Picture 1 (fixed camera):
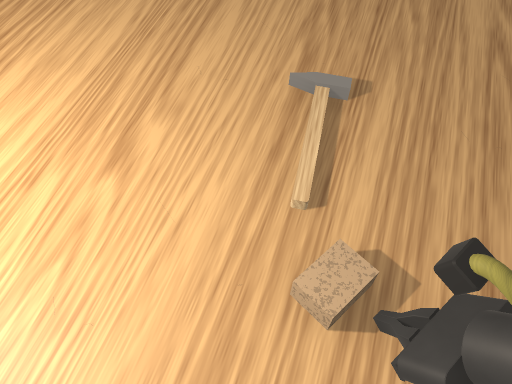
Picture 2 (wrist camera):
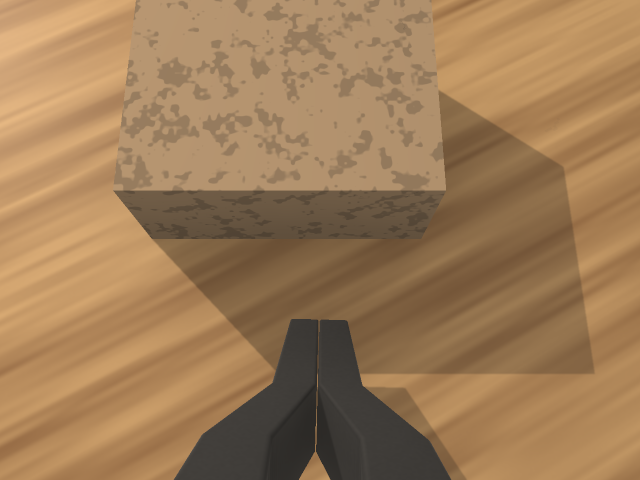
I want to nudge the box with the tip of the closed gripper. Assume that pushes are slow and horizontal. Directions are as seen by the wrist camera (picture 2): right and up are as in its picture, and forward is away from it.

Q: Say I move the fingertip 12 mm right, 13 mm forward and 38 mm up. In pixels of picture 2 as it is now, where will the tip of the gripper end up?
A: (367, 191)

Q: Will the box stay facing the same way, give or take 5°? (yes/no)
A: no

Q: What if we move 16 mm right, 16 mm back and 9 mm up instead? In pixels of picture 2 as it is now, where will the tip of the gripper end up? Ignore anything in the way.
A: (395, 323)
